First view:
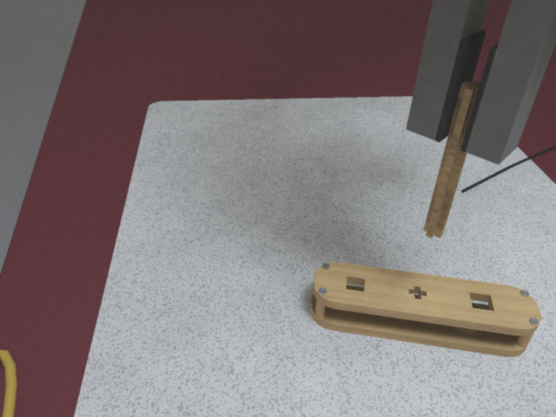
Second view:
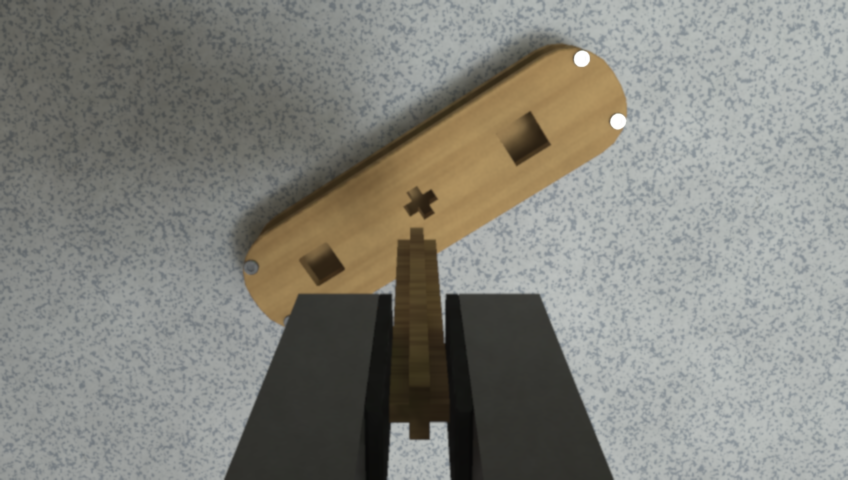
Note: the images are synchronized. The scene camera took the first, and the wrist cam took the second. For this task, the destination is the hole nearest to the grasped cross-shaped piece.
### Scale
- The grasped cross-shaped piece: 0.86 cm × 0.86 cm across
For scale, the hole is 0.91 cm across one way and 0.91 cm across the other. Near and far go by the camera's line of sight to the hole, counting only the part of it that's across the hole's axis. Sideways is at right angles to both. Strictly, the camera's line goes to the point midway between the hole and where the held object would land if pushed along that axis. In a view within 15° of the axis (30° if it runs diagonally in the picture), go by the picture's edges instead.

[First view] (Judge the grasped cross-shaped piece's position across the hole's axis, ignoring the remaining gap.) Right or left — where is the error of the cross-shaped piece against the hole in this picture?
Left
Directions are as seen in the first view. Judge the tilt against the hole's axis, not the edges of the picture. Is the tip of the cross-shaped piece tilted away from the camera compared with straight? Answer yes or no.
yes
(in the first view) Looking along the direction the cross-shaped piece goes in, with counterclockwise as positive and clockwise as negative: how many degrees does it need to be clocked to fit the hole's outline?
33°
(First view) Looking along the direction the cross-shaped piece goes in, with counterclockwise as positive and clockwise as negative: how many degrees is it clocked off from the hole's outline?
-33°
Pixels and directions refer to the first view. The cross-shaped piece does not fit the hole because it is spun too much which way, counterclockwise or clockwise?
clockwise
